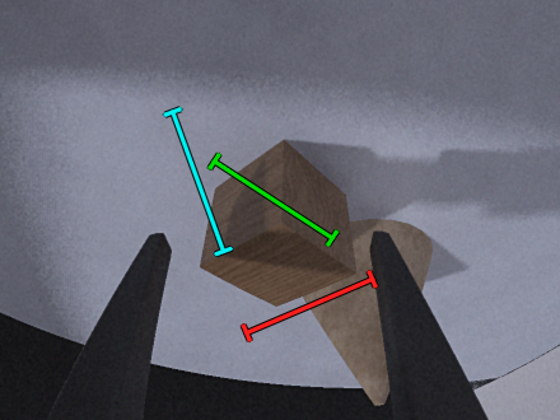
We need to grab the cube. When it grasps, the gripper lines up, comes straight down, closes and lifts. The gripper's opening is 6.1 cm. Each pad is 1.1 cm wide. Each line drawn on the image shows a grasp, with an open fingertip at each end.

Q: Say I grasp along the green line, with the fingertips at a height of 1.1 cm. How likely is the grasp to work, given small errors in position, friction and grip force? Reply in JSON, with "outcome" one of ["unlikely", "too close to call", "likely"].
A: {"outcome": "likely"}
